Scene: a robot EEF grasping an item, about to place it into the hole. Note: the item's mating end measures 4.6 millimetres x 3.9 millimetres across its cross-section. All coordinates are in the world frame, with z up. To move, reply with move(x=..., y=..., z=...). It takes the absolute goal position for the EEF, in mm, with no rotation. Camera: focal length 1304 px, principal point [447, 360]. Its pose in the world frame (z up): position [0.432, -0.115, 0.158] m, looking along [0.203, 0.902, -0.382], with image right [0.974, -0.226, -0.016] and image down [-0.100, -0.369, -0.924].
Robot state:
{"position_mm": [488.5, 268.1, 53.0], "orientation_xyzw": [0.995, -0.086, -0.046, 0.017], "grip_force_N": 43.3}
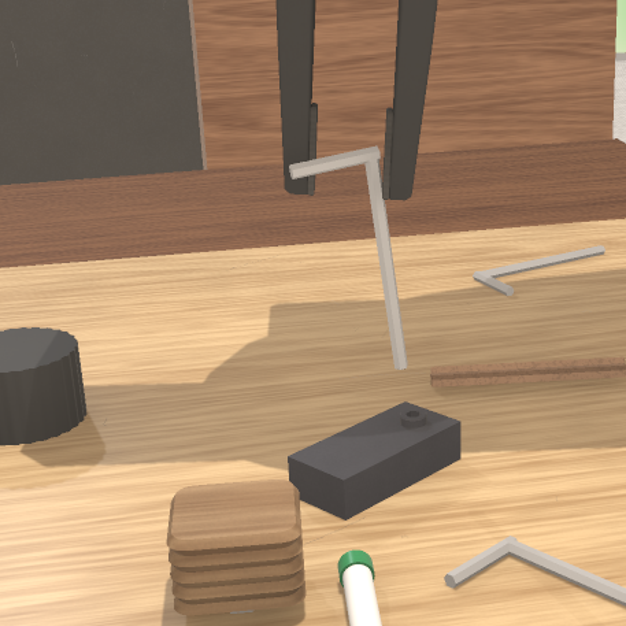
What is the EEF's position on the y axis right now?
268.1
